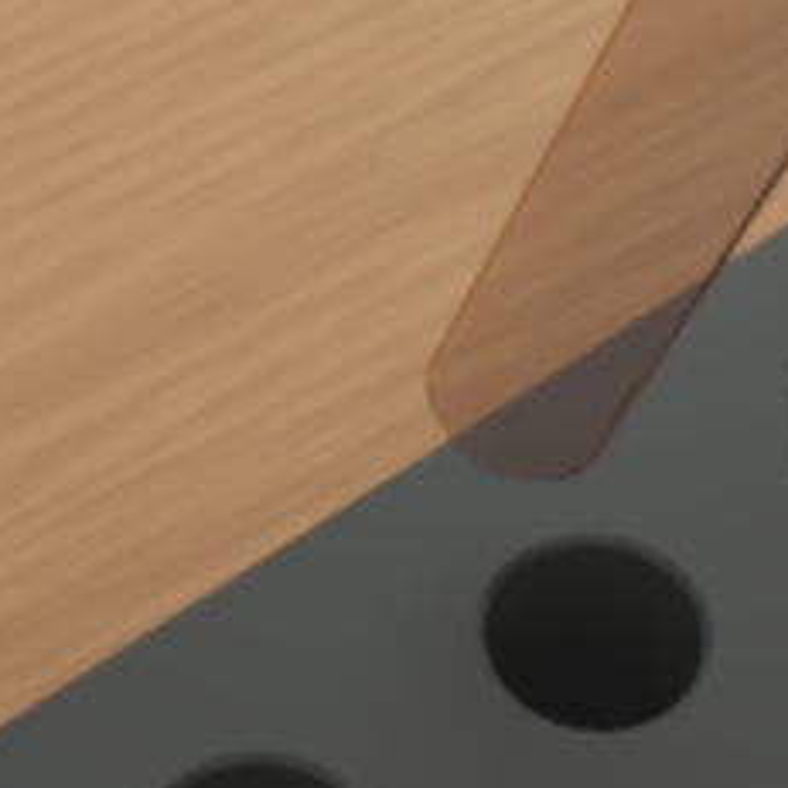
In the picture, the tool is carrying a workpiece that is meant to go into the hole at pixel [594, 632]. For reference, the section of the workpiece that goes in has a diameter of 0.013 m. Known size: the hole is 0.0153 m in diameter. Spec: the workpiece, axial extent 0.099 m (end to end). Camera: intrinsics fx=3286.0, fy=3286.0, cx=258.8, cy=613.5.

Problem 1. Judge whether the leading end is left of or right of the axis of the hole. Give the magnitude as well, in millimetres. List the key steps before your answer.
Leading end at [514, 406], hole at [594, 632]
Gap along the axis ≈ 14.8 mm
Pushed straight in, it lands at [498, 528]
Its miss has a component of 111.6 px left
Scale that way ≈ 14.41 px/mm
Offset = 111.6 / 14.41 = 7.7 mm
Answer: Left, 7.7 mm

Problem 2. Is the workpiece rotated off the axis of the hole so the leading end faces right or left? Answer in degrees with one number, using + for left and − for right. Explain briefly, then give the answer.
Leading end at [514, 406]
30 mm back along its center line: [686, 122]
If it were straight, that would be at [554, 110]
The difference has a component of 131.6 px right
At about 17.04 px/mm, that's 131.6 / 17.04 = 7.7 mm
Its top leans asin(7.7 / 30) = 15° that way, so its leading end points left
Answer: 15

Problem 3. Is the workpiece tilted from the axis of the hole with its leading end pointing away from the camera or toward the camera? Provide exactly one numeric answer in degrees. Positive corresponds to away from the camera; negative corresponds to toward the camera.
-3

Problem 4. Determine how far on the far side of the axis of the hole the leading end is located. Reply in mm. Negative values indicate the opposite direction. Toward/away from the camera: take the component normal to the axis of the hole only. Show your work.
Leading end at [514, 406], hole at [594, 632]
Gap along the axis ≈ 14.8 mm
Pushed straight in, it lands at [498, 528]
Its miss has a component of 87.6 px away from the camera
Scale that way ≈ 12.07 px/mm
Offset = 87.6 / 12.07 = 7.3 mm
Answer: 7.3
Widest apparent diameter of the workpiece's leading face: 176 px
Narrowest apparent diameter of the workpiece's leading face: 133 px
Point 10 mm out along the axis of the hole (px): [609, 554]
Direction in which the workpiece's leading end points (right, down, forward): [-0.27, 0.51, 0.82]
